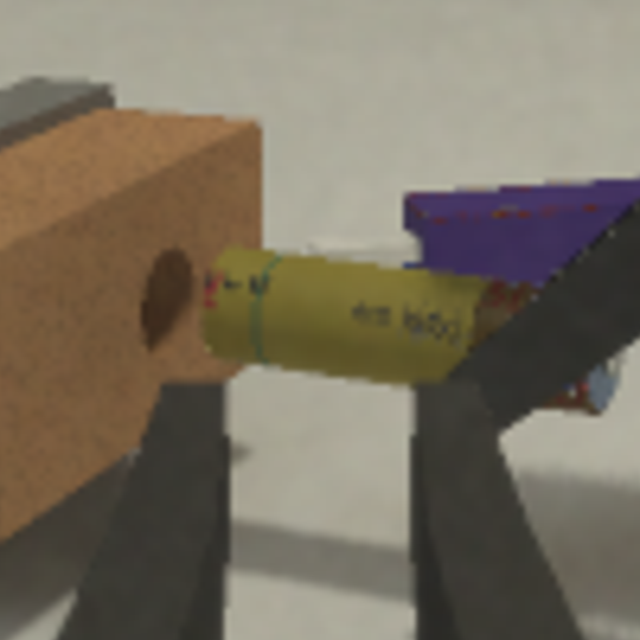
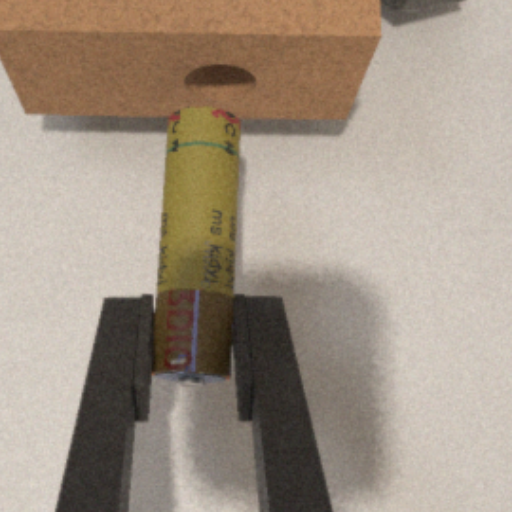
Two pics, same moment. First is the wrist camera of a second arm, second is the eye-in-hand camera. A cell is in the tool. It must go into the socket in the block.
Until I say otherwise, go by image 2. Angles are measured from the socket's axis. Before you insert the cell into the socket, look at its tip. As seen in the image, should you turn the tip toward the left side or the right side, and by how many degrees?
The left side, 2 degrees
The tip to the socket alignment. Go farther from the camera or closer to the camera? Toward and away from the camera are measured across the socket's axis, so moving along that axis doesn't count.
farther
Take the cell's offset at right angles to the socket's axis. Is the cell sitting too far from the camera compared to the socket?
No
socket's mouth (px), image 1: (168, 304)
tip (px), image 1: (225, 302)
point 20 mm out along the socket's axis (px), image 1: (311, 322)
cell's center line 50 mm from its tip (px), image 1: (607, 355)
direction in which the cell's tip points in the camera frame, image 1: [-0.90, -0.10, 0.43]
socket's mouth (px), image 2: (219, 83)
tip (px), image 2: (204, 121)
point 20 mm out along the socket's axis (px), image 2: (218, 175)
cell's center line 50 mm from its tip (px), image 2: (190, 378)
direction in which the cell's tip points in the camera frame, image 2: [0.05, -0.96, 0.27]
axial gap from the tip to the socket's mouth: 9.7 mm
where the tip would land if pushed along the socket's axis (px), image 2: (205, 77)
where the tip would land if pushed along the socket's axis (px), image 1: (157, 294)
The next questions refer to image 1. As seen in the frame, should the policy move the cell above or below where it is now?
Below
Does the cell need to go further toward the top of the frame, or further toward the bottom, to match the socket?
Further toward the bottom
